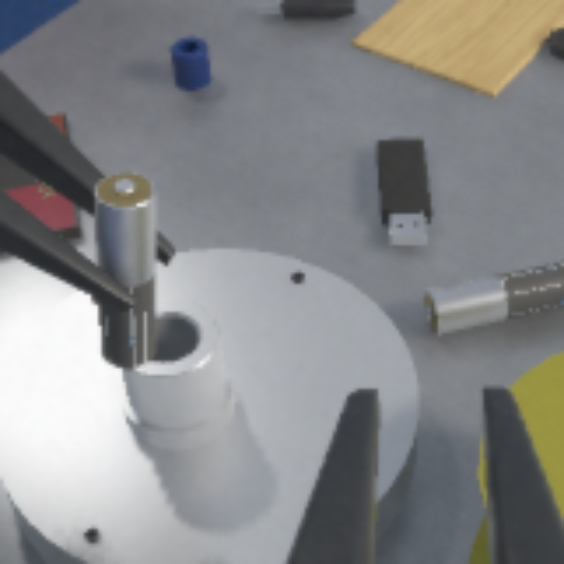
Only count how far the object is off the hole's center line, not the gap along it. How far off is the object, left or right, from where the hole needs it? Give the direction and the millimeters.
10.7 mm left
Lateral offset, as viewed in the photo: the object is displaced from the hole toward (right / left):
Left
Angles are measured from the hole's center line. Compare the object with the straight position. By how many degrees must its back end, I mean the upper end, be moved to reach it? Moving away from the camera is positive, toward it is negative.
-4°
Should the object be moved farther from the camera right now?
Yes
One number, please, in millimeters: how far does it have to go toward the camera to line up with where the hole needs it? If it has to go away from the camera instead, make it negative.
-13.5 mm
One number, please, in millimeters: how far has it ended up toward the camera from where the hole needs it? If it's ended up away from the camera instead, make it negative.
+13.5 mm
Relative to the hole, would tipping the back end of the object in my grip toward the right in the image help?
No
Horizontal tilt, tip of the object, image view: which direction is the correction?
Right
